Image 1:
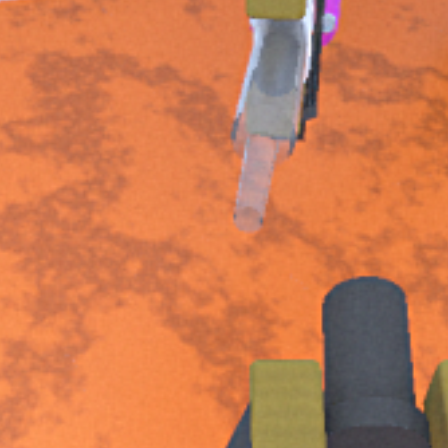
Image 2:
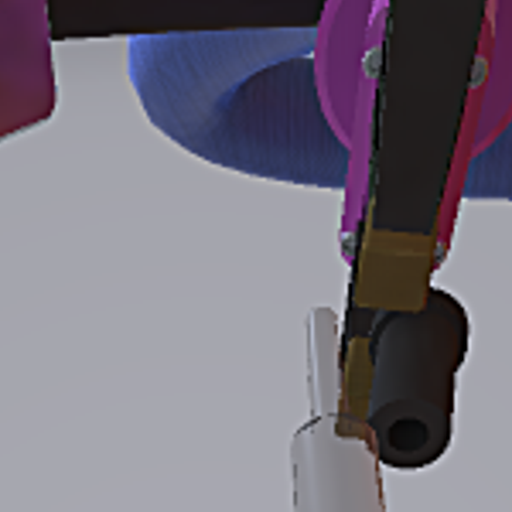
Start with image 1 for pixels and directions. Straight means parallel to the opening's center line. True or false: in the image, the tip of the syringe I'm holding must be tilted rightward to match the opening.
True
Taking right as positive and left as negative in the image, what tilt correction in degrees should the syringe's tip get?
3°
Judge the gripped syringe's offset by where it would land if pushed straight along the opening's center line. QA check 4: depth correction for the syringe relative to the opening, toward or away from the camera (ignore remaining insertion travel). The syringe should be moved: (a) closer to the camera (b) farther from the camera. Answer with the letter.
b
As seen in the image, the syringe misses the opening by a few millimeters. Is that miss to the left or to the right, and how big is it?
To the left, 17.1 mm
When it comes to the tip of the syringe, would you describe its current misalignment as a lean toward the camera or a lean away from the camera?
Toward
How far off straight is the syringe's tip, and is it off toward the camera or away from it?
11°, toward the camera
